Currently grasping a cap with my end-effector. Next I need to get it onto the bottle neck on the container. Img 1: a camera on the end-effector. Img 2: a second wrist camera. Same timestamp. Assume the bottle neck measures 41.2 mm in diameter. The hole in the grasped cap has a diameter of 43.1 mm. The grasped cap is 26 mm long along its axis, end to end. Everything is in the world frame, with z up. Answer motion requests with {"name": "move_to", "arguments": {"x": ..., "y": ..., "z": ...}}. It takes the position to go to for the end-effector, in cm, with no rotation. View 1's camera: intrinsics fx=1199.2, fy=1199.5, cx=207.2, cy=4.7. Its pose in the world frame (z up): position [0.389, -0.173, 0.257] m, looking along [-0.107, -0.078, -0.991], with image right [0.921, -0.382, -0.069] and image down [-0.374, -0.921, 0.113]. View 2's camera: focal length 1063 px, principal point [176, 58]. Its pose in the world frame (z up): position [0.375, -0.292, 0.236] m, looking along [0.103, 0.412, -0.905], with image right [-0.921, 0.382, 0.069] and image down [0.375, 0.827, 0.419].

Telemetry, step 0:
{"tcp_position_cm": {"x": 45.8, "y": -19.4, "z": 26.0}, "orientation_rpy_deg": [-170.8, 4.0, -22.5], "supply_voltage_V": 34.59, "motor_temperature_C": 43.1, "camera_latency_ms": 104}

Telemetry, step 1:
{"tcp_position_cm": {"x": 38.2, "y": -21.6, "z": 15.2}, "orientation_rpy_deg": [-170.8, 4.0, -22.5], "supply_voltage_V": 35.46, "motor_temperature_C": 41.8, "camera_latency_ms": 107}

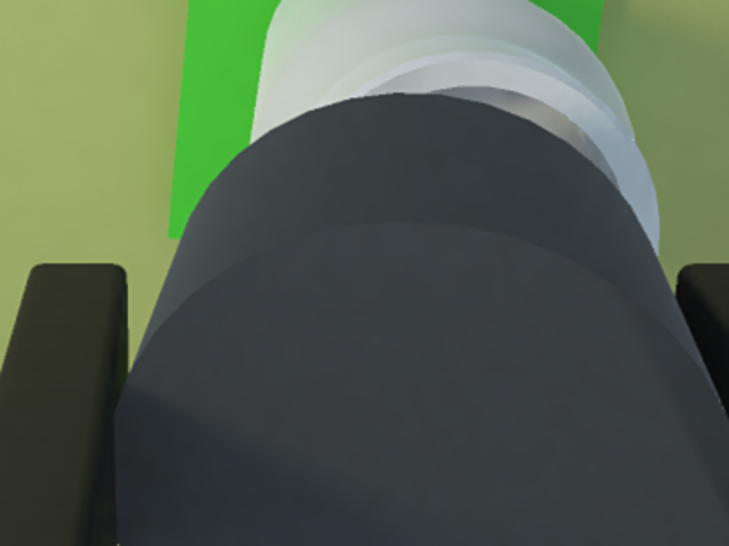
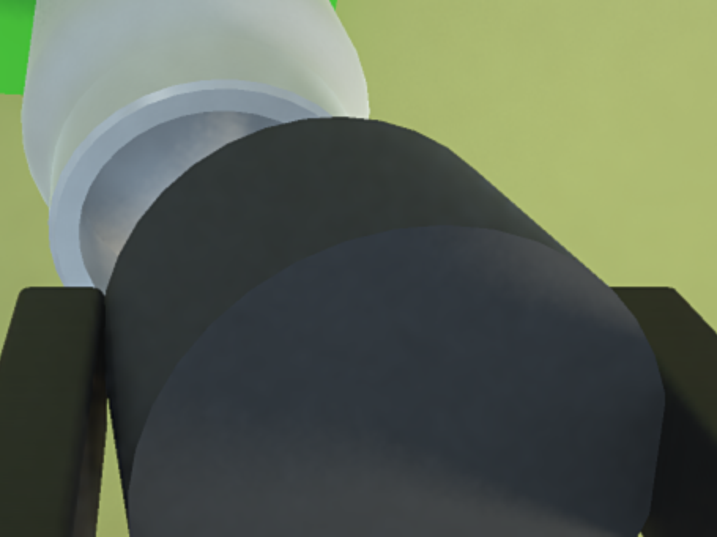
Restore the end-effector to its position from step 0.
{"name": "move_to", "arguments": {"x": 45.8, "y": -19.4, "z": 26.0}}
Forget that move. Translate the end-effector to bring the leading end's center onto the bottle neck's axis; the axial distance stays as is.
{"name": "move_to", "arguments": {"x": 39.1, "y": -21.7, "z": 15.2}}
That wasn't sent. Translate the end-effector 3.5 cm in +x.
{"name": "move_to", "arguments": {"x": 41.7, "y": -21.6, "z": 15.2}}
